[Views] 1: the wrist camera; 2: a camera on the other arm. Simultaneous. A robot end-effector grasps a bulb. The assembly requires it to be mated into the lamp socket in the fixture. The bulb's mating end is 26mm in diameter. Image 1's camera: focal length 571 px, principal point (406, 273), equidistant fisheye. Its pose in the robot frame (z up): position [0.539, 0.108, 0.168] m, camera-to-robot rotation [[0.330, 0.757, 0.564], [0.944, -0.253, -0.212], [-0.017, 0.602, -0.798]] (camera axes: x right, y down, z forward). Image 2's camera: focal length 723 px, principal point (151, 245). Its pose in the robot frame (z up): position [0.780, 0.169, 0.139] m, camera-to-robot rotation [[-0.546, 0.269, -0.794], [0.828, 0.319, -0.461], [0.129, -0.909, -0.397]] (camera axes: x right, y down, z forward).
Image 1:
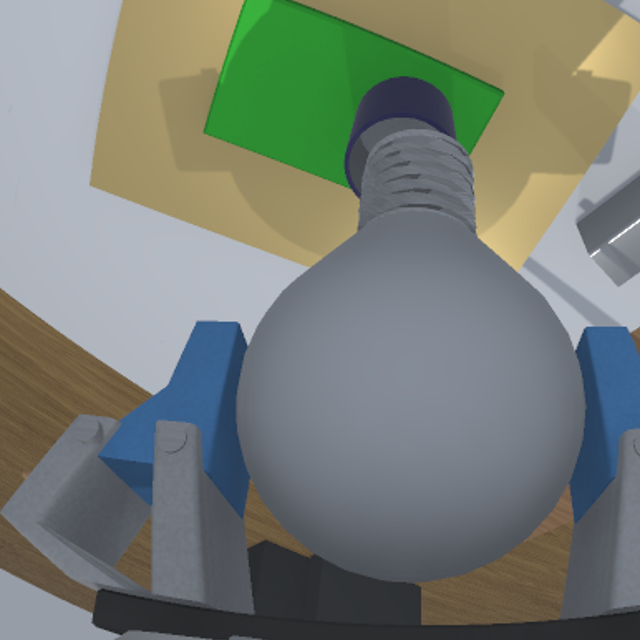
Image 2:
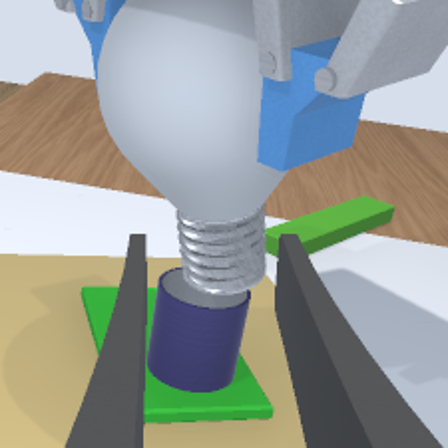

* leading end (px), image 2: (224, 272)
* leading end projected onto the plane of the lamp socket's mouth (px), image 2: (220, 291)
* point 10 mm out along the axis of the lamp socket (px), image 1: (401, 185)
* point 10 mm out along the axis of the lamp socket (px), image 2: (209, 258)
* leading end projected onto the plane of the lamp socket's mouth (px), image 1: (418, 156)
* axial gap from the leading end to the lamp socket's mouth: 6.6 mm
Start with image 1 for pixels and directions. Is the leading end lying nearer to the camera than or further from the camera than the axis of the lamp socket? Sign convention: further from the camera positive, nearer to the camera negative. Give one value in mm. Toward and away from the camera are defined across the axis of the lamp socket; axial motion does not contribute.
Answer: -3.0
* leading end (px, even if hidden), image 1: (419, 168)
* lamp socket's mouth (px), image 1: (402, 166)
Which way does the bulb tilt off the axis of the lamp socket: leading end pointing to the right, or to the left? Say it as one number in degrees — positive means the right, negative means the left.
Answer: +1
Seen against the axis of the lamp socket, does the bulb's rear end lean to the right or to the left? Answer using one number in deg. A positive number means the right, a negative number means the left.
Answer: -1
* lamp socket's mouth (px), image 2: (204, 287)
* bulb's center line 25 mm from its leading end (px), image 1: (416, 250)
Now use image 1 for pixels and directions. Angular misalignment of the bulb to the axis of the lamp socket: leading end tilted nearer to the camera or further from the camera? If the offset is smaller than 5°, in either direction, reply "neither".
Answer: nearer
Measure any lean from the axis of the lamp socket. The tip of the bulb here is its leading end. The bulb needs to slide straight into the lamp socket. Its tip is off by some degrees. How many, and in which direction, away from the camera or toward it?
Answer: 16 degrees, toward the camera.
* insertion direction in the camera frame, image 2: [-0.13, 0.91, 0.40]
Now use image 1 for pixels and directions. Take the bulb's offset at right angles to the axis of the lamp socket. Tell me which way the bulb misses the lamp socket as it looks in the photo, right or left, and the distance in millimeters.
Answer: Right, 4.1 millimeters
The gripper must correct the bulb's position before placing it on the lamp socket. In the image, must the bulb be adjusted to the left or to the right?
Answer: To the left
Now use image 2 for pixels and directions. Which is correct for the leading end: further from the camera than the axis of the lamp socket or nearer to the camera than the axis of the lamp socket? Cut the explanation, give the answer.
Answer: nearer
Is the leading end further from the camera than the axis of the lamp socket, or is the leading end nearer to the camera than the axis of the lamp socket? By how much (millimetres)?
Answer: 0.7 mm nearer
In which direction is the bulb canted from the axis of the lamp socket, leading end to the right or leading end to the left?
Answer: right
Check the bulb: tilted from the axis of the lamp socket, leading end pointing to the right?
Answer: yes
